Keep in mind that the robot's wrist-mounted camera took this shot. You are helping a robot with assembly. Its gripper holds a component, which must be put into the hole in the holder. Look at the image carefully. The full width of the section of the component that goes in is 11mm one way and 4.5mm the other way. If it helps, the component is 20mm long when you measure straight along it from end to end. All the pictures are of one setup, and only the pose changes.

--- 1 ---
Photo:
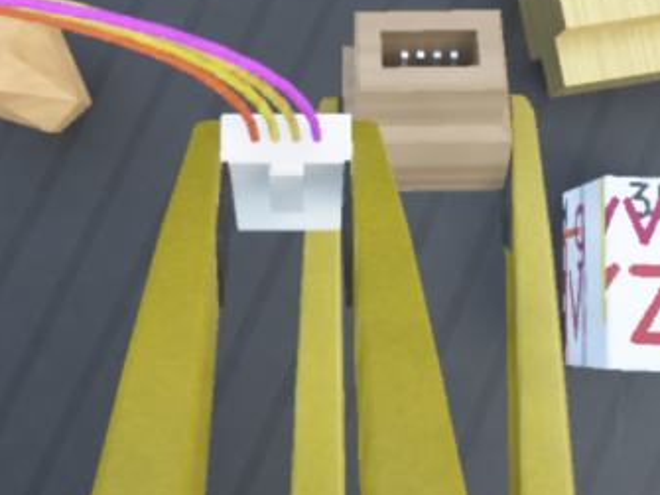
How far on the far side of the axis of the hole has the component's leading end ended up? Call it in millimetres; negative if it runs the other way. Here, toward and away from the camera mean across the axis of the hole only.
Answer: -23.9

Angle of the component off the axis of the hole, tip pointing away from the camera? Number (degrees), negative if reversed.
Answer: 5

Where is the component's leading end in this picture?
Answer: [289, 210]

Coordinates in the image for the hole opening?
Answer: [429, 48]

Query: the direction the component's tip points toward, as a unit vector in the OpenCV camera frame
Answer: [0.01, 0.48, 0.88]

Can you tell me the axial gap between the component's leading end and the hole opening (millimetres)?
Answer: 4.7 mm

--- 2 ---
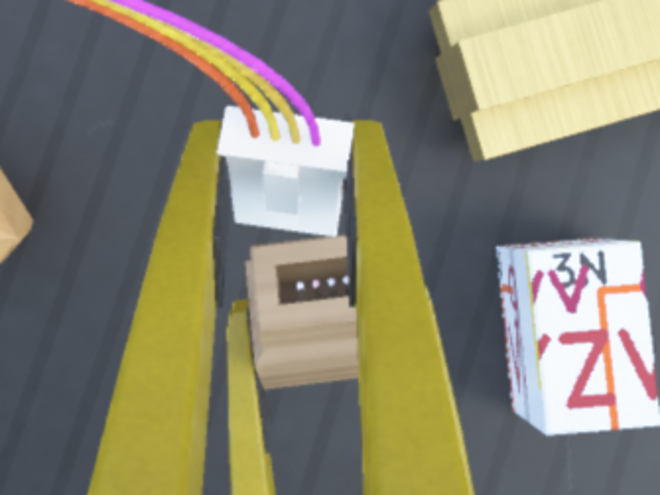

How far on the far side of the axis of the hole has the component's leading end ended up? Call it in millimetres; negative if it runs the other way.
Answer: -0.4

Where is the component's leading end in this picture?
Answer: [288, 210]

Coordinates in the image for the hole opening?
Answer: [322, 279]

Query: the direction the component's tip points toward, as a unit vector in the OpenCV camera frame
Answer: [0.01, 0.48, 0.88]

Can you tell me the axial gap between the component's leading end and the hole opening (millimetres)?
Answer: 28.4 mm

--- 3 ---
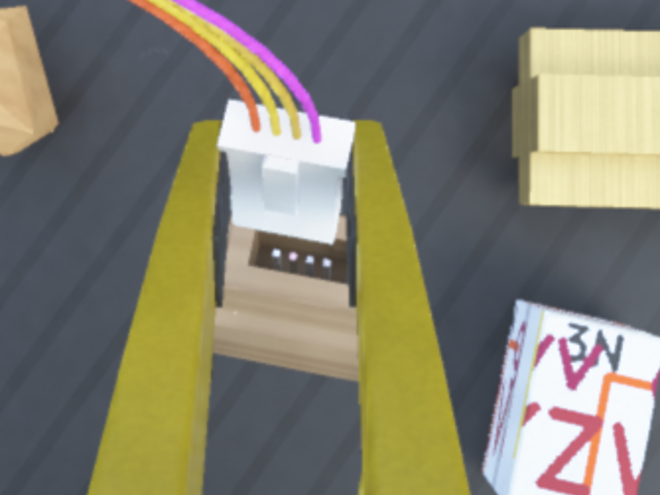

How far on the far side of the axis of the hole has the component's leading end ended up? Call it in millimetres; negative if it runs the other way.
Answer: 0.3

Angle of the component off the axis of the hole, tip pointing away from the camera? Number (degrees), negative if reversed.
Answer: -2

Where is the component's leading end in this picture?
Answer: [287, 216]

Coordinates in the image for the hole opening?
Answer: [301, 253]

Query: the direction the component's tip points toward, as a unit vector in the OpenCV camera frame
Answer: [0.00, 0.52, 0.85]

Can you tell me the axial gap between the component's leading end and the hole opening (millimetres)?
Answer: 11.6 mm

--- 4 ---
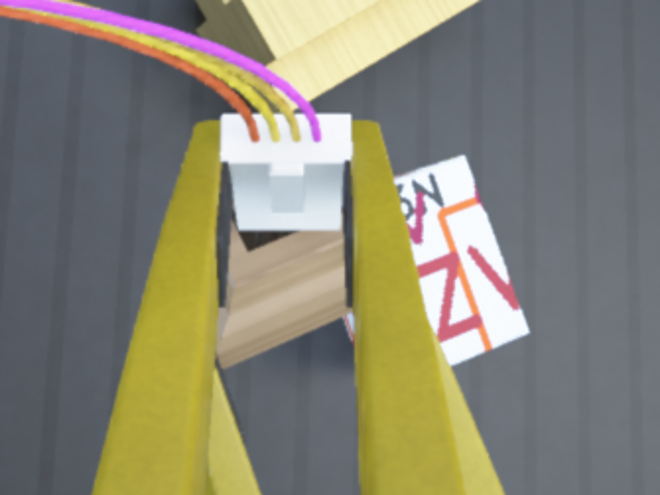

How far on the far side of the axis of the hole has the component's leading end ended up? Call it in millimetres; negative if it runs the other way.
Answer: -0.2

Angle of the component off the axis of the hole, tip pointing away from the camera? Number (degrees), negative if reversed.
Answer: 4

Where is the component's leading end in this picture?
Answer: [289, 210]

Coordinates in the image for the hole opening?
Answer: [286, 211]

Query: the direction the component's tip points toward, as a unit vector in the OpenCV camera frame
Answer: [0.01, 0.48, 0.88]

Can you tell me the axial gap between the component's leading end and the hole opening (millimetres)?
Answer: 0.8 mm

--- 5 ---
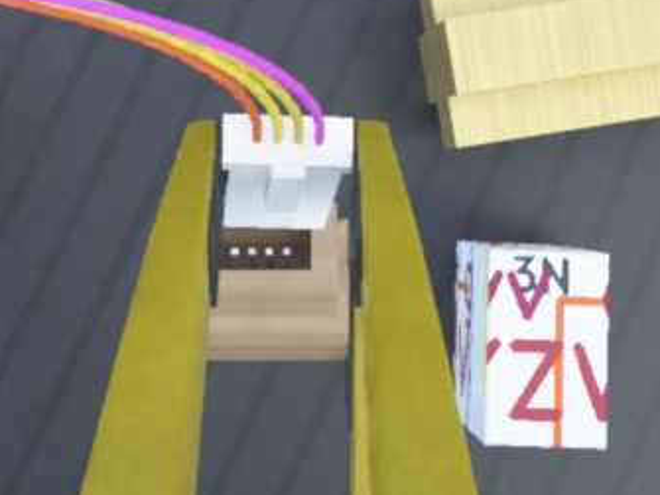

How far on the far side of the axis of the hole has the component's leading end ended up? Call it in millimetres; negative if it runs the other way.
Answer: 0.9

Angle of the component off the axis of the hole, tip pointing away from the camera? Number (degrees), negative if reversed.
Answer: 1

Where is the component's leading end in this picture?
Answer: [272, 208]

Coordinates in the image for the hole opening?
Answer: [260, 247]

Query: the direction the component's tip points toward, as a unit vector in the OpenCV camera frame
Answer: [-0.09, 0.46, 0.88]

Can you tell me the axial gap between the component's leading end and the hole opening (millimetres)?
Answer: 10.5 mm

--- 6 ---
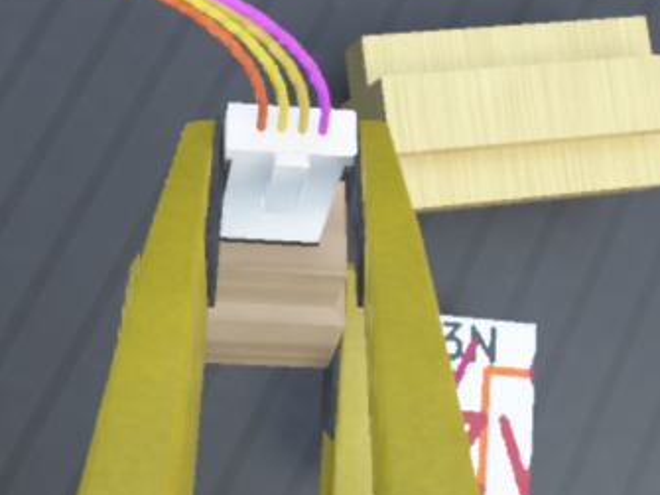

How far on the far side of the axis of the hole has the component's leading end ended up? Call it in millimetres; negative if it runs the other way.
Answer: -0.3

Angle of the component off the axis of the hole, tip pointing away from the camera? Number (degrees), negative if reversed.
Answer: 0

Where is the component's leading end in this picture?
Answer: [266, 221]

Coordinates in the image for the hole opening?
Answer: [265, 222]

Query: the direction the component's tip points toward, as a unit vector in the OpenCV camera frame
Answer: [-0.13, 0.57, 0.81]

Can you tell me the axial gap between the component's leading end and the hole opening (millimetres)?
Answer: 0.7 mm

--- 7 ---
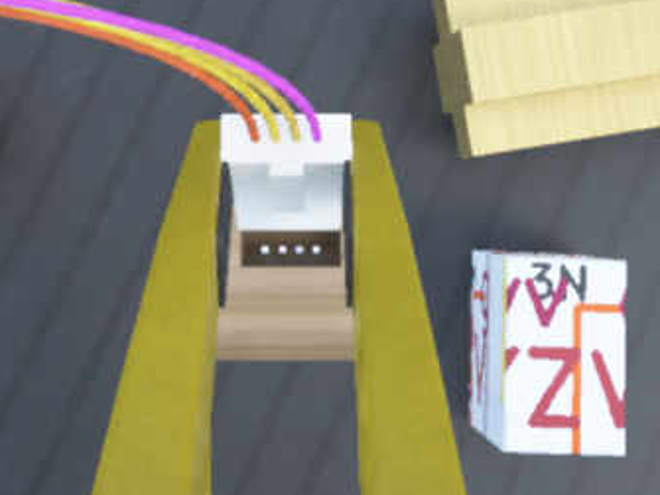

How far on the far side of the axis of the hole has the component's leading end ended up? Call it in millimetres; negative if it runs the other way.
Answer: 0.0

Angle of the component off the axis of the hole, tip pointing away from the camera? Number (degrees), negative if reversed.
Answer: 0

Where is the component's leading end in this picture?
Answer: [289, 210]

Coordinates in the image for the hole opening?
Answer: [290, 245]

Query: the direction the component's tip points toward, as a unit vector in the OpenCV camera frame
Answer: [0.01, 0.48, 0.88]

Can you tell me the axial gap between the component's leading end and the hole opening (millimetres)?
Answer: 11.8 mm

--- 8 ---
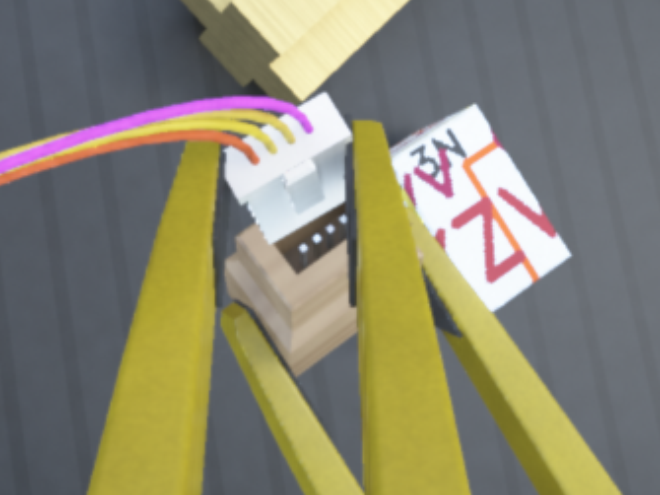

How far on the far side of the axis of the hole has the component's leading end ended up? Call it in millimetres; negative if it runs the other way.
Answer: -1.7

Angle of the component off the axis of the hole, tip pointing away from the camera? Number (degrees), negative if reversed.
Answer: 5

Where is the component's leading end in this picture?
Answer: [303, 202]

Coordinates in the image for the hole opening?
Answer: [323, 229]

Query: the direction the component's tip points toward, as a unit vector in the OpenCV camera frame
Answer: [0.11, 0.40, 0.91]

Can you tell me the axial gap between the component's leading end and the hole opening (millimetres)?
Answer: 13.6 mm
